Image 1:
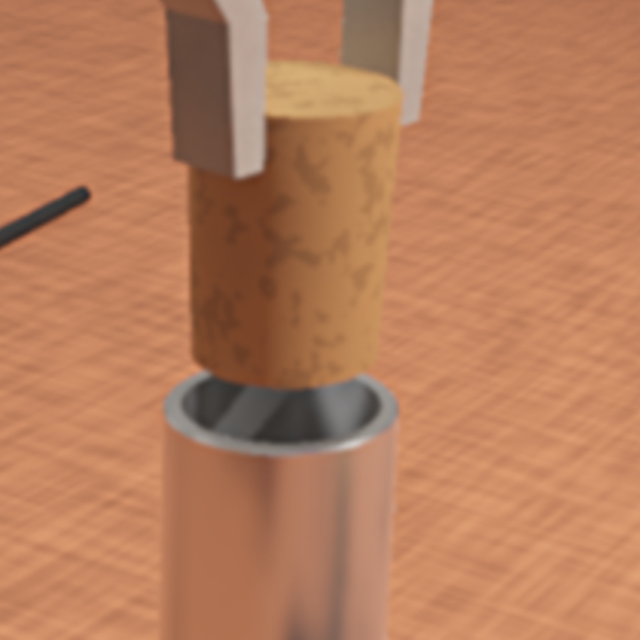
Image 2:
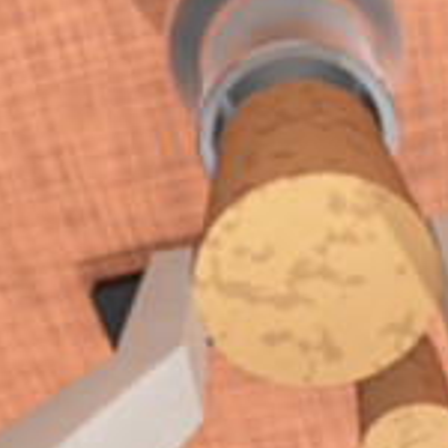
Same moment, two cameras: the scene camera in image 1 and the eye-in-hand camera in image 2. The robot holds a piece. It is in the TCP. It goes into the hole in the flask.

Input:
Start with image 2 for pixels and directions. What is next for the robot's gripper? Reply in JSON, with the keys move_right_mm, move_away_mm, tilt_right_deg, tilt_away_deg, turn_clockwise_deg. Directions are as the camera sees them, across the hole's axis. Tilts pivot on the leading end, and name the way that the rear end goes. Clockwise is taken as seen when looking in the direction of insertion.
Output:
{"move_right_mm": 0.1, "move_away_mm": -0.1, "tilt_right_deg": 0, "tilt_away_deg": 0, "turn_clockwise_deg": 0}

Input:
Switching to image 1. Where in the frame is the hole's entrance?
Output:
(282, 402)

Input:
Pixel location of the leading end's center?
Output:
(285, 351)

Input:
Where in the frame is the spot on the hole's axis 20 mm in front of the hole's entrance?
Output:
(288, 264)

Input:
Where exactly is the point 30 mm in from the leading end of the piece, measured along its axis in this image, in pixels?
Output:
(293, 138)

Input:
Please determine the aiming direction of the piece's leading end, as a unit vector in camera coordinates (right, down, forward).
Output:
[-0.10, 0.95, 0.29]

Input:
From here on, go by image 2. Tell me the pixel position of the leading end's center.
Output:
(300, 158)

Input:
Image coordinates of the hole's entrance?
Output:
(298, 139)

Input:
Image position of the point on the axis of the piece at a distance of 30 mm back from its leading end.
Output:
(314, 257)

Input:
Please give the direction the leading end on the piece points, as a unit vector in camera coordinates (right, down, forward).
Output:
[-0.06, -0.47, 0.88]

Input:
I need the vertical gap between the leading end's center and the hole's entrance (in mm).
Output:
8 mm

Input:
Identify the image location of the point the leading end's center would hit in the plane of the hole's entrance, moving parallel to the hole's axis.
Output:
(297, 139)

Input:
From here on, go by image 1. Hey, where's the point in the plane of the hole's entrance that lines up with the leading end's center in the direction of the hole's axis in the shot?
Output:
(283, 403)

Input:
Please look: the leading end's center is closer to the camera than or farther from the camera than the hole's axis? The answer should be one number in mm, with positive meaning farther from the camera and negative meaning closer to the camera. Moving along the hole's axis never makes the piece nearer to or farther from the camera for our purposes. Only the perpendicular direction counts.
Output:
0
